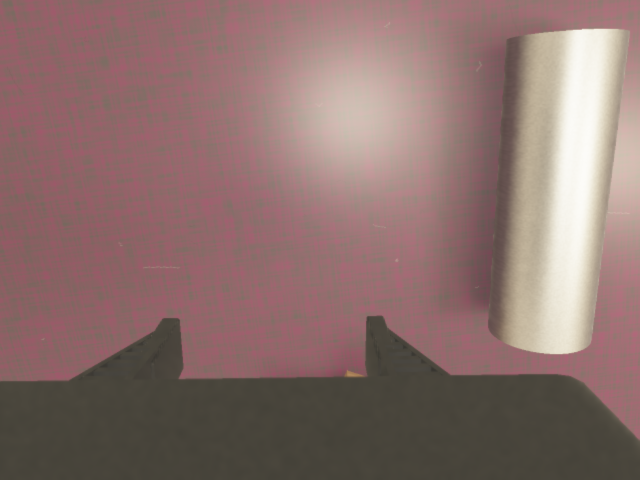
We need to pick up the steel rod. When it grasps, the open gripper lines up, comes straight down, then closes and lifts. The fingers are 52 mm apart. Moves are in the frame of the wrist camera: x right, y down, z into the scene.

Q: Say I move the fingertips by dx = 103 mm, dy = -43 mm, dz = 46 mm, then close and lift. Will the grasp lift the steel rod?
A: No

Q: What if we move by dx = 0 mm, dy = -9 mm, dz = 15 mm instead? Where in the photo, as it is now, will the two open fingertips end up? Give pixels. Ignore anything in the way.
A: (195, 305) and (361, 303)

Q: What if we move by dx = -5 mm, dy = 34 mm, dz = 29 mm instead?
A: (189, 424) and (342, 422)

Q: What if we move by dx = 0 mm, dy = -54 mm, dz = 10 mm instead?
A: (190, 158) and (362, 157)

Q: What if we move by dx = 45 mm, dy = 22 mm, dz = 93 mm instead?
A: (332, 349) and (443, 348)

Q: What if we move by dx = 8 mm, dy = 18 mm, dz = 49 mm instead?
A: (237, 363) and (374, 362)

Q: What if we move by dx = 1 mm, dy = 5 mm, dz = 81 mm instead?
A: (234, 317) and (352, 315)

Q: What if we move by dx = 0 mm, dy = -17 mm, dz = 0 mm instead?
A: (182, 282) and (365, 280)
